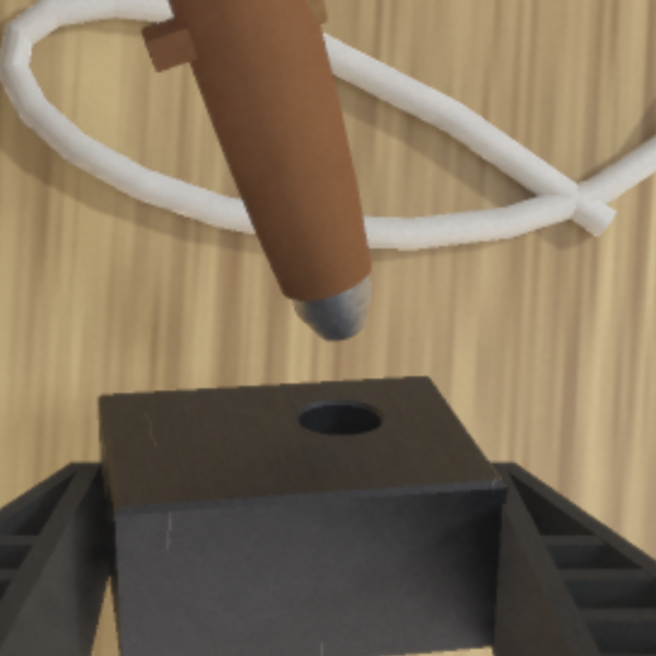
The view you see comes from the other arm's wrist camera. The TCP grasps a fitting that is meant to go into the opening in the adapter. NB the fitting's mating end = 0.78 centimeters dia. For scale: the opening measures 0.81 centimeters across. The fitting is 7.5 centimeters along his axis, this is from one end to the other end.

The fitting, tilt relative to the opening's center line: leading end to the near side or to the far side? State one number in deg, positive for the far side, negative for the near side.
7
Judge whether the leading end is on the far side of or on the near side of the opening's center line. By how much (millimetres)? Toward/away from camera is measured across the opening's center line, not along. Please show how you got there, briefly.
Leading end at (342, 330), opening at (339, 417)
Gap along the axis ≈ 6.8 mm
Pushed straight in, it lands at (340, 393)
Its miss has a component of 23.4 px to the far side
Scale that way ≈ 3.91 px/mm
Offset = 23.4 / 3.91 = 6.0 mm
Answer: 6.0 mm to the far side
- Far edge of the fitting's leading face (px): (342, 320)
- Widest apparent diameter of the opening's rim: 83 px
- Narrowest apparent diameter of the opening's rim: 33 px
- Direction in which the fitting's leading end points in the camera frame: [0.28, 0.82, 0.50]
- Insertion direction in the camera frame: [-0.01, 0.90, 0.43]
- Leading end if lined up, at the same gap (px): (341, 351)
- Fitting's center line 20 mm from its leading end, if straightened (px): (347, 126)
